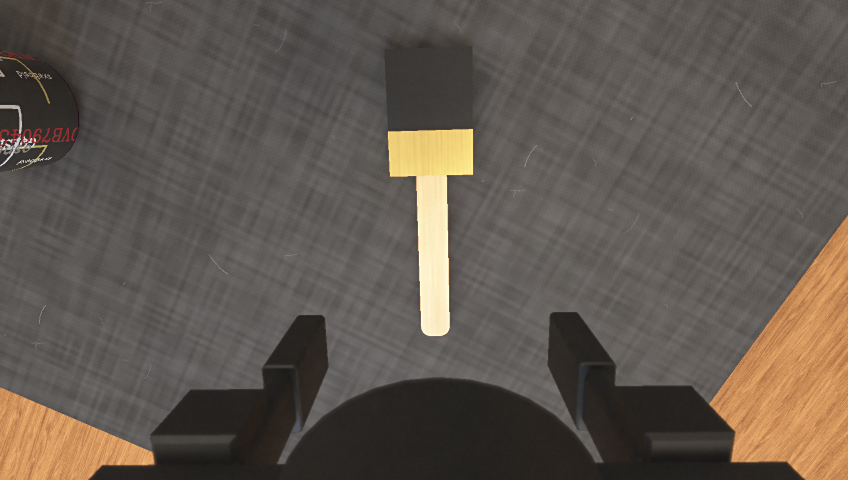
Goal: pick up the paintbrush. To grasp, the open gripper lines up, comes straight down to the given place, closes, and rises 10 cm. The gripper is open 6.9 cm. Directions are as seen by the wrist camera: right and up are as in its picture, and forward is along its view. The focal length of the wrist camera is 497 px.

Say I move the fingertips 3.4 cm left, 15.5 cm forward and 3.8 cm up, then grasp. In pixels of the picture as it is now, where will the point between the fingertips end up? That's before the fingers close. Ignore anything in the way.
[376, 229]

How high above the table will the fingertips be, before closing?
0.4 cm

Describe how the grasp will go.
A finger hits the paintbrush on the way in.
